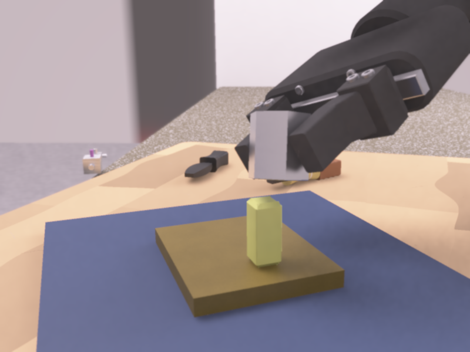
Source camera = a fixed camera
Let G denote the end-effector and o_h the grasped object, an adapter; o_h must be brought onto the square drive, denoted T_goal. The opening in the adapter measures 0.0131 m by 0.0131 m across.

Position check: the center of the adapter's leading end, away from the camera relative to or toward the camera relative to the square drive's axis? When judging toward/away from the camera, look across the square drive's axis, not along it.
away
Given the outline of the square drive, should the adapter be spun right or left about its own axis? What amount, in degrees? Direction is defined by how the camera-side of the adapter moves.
19° left
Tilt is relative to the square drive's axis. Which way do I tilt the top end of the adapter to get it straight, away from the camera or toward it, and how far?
Toward the camera, 13 degrees
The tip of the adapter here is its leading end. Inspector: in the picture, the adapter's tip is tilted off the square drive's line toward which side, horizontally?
Left
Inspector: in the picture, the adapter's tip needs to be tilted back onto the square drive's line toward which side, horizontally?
Right
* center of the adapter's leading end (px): (277, 179)
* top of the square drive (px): (264, 199)
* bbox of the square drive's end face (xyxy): [249, 195, 279, 204]
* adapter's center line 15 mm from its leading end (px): (278, 146)
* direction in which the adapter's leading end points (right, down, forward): [-0.03, 1.00, 0.03]
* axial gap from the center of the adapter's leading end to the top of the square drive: 8.9 mm
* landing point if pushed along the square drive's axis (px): (277, 197)
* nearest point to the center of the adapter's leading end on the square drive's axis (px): (264, 180)
